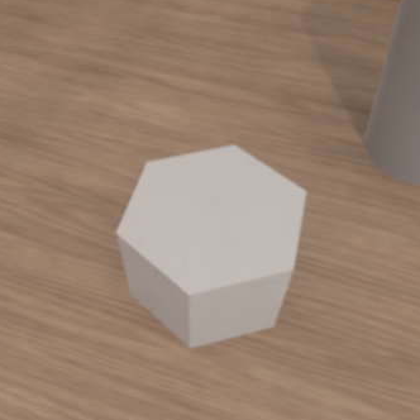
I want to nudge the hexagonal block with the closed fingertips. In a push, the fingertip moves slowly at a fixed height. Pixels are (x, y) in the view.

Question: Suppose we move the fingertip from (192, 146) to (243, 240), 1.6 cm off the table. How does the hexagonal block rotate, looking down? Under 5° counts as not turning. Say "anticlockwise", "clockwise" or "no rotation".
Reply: clockwise
